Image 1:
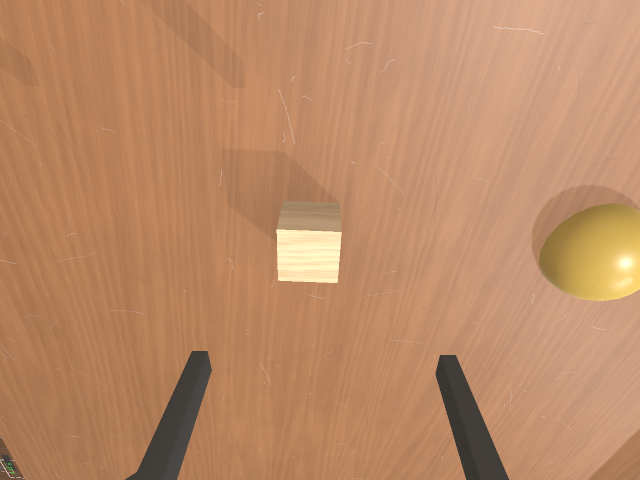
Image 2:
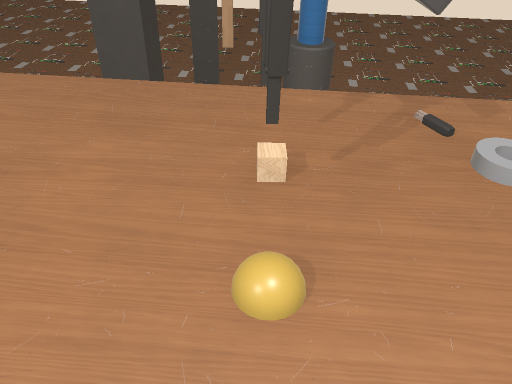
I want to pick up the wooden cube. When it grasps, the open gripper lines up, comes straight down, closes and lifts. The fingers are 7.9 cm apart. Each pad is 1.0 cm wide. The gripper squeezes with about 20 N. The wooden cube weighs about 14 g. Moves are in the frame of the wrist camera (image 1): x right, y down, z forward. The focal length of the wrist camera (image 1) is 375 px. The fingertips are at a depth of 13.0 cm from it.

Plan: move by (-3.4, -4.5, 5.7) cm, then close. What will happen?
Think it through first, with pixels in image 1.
Open fingertips: (175, 234) and (332, 236)
Their height above the table: 1.2 cm
Way in: a finger hits the wooden cube at (339, 264).
Answer: A finger hits the wooden cube on the way in.

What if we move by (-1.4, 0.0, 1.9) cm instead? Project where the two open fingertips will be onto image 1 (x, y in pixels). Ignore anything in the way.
(188, 345) and (386, 349)

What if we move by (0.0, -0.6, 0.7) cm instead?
(215, 339) and (431, 342)

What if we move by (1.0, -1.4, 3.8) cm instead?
(256, 303) and (432, 306)

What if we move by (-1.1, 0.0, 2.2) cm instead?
(199, 343) and (393, 346)

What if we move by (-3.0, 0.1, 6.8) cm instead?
(191, 322) and (340, 324)

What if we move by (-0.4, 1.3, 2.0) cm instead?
(215, 378) and (412, 381)
